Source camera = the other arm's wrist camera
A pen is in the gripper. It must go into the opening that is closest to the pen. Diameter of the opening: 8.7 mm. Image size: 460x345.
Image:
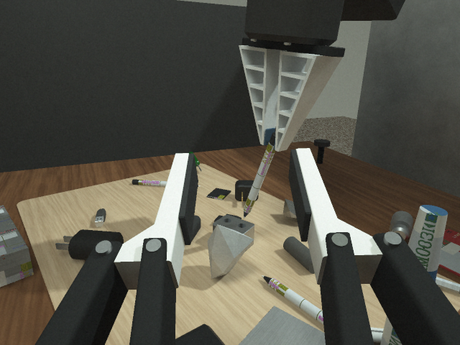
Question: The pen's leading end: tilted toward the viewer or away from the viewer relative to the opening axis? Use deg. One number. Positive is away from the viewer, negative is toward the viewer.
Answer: 17

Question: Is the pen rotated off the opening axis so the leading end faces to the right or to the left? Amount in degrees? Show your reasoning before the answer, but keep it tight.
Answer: Leading end at (244, 218)
50 mm back along its center line: (258, 181)
If it were straight, that would be at (245, 172)
The difference has a component of 12.5 px to the right
At about 1.05 px/mm, that's 12.5 / 1.05 = 11.9 mm
Its back end leans asin(11.9 / 50) = 14° that way, so its leading end points to the left
Answer: 14° left

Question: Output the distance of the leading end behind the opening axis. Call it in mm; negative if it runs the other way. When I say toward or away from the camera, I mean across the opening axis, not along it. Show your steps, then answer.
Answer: Leading end at (244, 218), opening at (241, 225)
Gap along the axis ≈ 7.9 mm
Pushed straight in, it lands at (243, 224)
Its miss has a component of 0.8 px away from the viewer
Scale that way ≈ 0.48 px/mm
Offset = 0.8 / 0.48 = 1.7 mm
Answer: 1.7
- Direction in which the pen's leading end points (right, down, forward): [-0.24, 0.78, 0.58]
